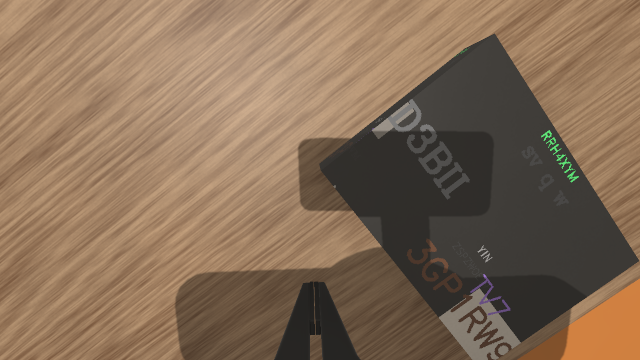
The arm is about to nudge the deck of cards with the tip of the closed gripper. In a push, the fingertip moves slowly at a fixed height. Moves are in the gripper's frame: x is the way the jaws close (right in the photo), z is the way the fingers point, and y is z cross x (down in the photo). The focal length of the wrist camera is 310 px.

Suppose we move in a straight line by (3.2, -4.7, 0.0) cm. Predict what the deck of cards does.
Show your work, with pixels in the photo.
The push goes from (313, 287) to (403, 157).
In the photo, it goes mostly up.
The center of mass is at (472, 210). Projected to the push's height, it's at (466, 207).
The push's line passes left of the center of mass.
Pushing up, left of the center of mass, turns it clockwise.
Answer: It slides, and turns clockwise by about 30° (seen from above).

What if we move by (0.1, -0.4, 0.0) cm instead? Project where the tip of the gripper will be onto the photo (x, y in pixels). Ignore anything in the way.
(316, 276)
